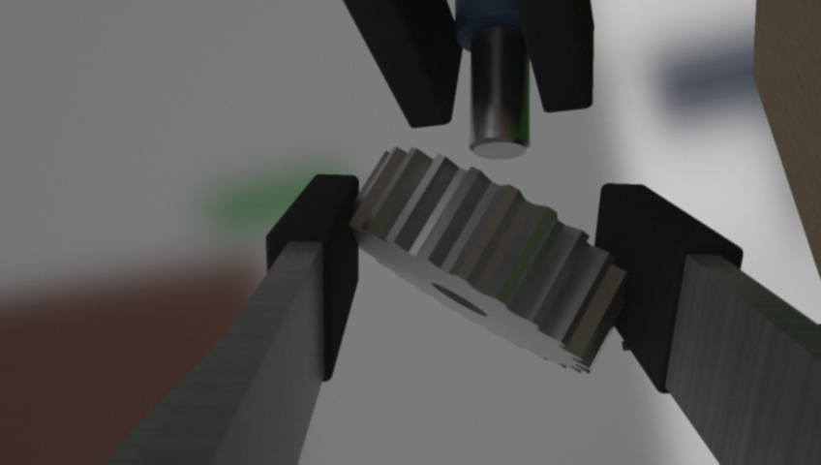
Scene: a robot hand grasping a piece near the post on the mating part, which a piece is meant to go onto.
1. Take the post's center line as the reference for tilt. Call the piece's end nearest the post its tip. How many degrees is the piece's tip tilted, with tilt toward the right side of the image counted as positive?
29°
